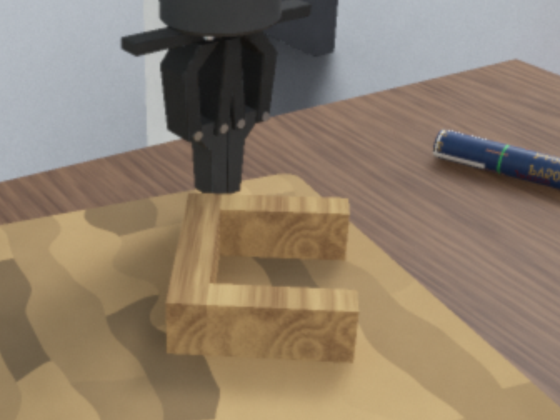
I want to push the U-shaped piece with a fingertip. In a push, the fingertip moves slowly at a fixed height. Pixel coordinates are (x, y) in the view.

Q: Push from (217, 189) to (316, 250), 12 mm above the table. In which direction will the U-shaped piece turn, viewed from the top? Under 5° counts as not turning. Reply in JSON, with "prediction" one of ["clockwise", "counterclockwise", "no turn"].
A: {"prediction": "clockwise"}
